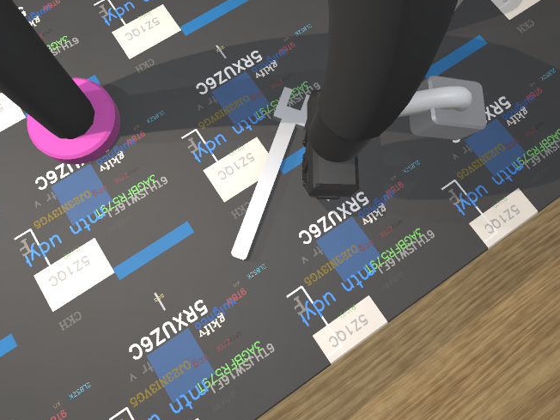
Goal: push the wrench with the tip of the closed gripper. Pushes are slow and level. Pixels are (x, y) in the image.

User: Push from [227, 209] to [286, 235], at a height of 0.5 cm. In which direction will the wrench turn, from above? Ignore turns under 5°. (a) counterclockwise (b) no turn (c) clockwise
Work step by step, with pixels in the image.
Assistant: In the image, it goes mostly right.
The center of mass is at [272, 164].
The push's line passes below the center of mass.
Pushing right, below the center of mass, turns it counterclockwise.
Answer: a
